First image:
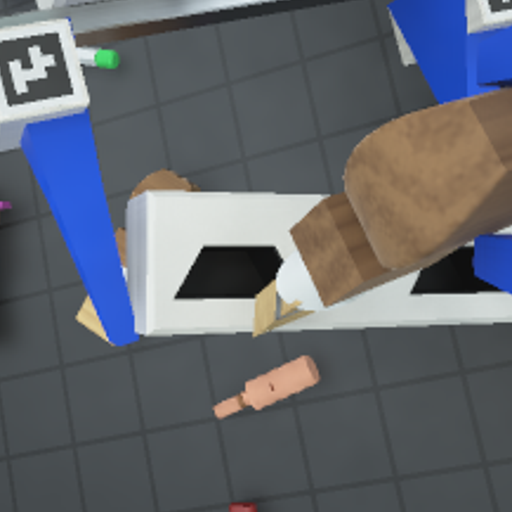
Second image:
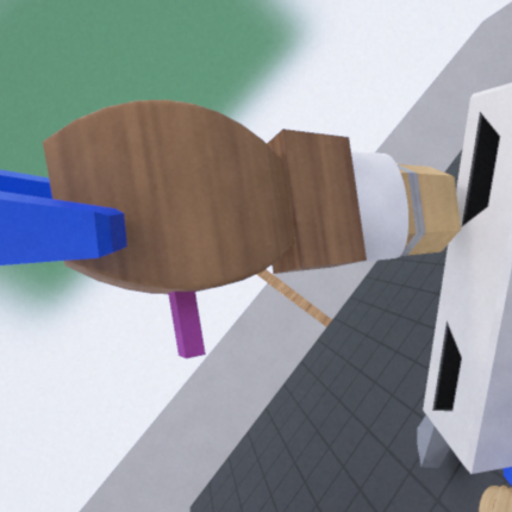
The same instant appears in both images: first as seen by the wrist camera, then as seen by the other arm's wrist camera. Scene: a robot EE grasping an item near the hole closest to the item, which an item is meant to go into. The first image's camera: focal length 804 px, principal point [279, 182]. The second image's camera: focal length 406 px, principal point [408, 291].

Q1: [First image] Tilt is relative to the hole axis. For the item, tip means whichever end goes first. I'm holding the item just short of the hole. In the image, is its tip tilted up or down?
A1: Down

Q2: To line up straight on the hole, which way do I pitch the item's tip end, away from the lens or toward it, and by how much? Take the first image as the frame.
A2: Away from the lens, 3°

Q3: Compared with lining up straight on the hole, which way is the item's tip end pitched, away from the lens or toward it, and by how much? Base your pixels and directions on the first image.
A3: Toward the lens, 3°

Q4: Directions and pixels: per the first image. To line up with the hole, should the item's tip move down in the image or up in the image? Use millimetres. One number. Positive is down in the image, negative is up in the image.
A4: -6

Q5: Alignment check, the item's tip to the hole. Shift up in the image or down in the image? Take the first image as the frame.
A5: Up

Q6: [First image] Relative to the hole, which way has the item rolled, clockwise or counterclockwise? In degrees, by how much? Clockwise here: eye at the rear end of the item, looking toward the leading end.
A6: Counterclockwise, 18°

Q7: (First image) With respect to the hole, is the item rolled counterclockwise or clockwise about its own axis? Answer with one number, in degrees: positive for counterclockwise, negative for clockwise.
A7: 18

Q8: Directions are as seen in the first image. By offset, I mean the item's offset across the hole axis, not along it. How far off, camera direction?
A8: 9 mm too far from the camera.
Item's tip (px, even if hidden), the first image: [289, 303]
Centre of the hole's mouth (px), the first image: [239, 271]
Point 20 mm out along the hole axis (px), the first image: [274, 270]
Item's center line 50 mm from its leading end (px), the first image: [425, 200]
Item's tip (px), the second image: [447, 206]
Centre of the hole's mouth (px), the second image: [481, 171]
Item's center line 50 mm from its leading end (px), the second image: [237, 207]
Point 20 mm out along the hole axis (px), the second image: [400, 159]
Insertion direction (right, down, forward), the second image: [0.92, 0.02, 0.39]
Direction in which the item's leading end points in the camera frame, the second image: [0.76, -0.14, 0.63]
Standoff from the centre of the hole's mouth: 4 mm
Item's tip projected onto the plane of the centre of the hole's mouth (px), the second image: [462, 208]
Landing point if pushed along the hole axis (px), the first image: [282, 303]

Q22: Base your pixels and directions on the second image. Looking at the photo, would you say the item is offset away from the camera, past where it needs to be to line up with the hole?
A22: Yes

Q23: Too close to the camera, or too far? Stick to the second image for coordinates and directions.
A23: Too far.
